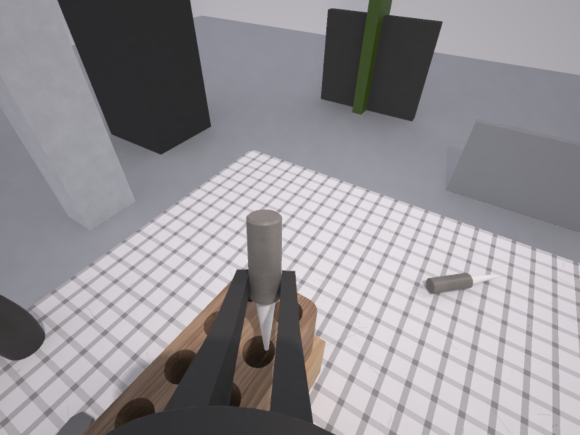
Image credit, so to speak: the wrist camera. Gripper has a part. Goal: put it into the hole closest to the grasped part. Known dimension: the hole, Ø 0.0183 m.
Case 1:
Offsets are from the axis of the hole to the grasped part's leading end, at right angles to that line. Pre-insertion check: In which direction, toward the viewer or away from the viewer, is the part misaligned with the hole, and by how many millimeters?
Toward the viewer, 0.9 mm

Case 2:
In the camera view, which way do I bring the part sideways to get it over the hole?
To the left

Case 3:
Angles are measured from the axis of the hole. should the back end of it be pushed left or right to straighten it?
left

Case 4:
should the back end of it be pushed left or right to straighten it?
left

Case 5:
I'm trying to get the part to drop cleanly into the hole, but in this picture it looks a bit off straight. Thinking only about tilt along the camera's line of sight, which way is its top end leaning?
Away from the camera
